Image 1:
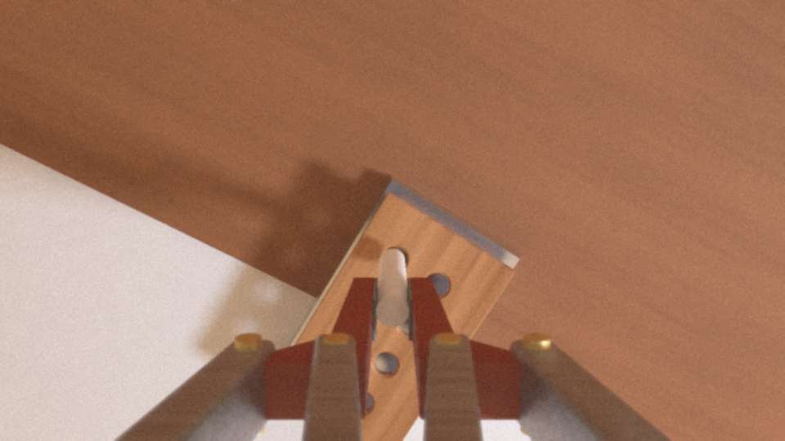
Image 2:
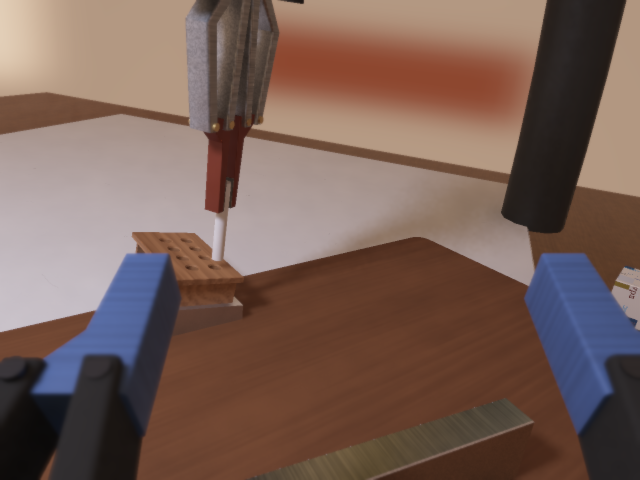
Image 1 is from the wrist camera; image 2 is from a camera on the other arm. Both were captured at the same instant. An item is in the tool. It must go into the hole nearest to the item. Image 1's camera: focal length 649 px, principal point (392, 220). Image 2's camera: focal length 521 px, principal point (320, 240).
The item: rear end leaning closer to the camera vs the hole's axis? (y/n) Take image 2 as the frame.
Yes
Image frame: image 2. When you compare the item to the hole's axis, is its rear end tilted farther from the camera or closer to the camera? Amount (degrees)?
4.2° closer
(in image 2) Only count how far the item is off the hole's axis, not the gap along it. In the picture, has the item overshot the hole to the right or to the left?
It has overshot to the right.
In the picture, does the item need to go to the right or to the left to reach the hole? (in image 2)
It needs to go to the left.
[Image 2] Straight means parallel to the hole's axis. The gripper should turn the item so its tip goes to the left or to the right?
So the tip goes to the left.
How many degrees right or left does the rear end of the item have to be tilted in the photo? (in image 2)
4.9° right.
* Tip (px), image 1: (392, 260)
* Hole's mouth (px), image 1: (394, 259)
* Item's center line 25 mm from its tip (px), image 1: (392, 281)
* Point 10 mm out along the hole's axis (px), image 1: (391, 265)
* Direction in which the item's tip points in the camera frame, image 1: [0.00, -0.16, 0.99]
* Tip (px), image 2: (217, 258)
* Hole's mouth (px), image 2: (215, 266)
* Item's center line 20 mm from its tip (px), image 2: (220, 230)
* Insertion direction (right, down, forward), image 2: [-0.23, 0.93, 0.28]
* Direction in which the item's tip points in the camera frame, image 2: [-0.16, 0.92, 0.37]
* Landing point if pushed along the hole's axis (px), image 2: (215, 267)
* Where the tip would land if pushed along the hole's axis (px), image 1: (394, 256)
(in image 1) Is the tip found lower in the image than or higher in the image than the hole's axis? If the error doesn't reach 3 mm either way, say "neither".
neither
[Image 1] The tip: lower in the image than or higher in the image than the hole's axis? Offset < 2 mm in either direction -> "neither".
neither
